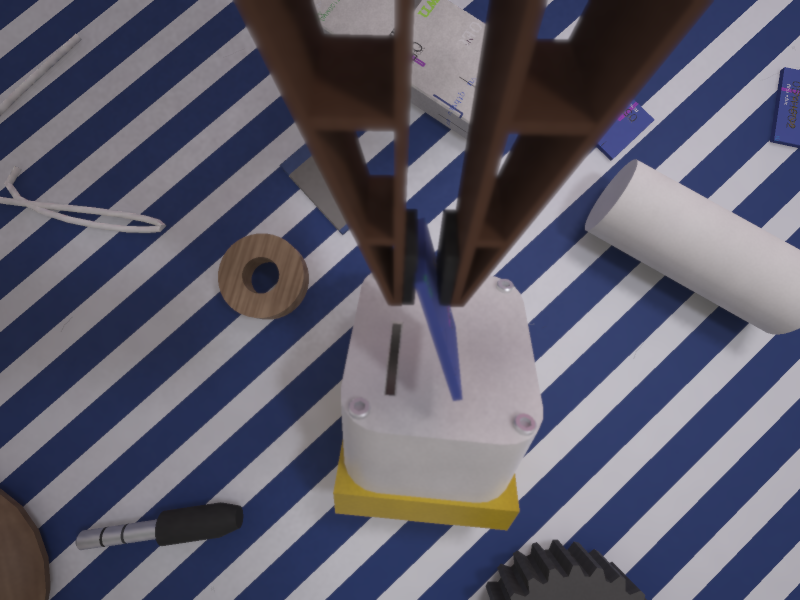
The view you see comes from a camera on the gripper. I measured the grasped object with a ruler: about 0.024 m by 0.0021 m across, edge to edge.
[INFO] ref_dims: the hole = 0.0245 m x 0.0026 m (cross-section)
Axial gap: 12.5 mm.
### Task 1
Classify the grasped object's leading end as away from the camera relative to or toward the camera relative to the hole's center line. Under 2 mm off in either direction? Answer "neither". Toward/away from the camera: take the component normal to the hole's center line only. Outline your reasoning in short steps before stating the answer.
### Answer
Leading end at (454, 360), hole at (393, 355)
Gap along the axis ≈ 12.5 mm
Pushed straight in, it lands at (447, 390)
Its miss has a component of 25.9 px toward the camera
Scale that way ≈ 3.09 px/mm
Offset = 25.9 / 3.09 = 8.4 mm
=> toward
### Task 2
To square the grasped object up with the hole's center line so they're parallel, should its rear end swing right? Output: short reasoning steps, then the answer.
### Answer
Leading end at (454, 360)
30 mm back along its center line: (422, 255)
If it were straight, that would be at (478, 262)
The difference has a component of 55.2 px left
At about 5.23 px/mm, that's 55.2 / 5.23 = 10.6 mm
Its rear end leans asin(10.6 / 30) = 21° that way, so its leading end points right
=> yes
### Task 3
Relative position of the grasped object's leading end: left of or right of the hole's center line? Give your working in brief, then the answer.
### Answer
Leading end at (454, 360), hole at (393, 355)
Gap along the axis ≈ 12.5 mm
Pushed straight in, it lands at (447, 390)
Its miss has a component of 58.5 px right
Scale that way ≈ 3.82 px/mm
Offset = 58.5 / 3.82 = 15.3 mm
=> right
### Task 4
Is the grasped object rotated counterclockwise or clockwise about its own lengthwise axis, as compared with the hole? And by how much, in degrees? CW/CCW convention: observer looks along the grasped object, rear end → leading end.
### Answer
counterclockwise, 3°
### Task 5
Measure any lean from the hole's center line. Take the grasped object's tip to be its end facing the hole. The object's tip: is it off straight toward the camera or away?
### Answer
Toward, by 5°.
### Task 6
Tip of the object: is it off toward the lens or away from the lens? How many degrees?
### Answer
Toward the lens, 5°
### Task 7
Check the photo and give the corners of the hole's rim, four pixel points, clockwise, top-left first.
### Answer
(392, 322), (401, 323), (394, 394), (384, 393)
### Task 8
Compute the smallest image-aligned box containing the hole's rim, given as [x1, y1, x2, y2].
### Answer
[384, 322, 401, 394]
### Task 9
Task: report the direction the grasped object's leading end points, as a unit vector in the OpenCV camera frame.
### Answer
[0.28, 0.77, 0.58]
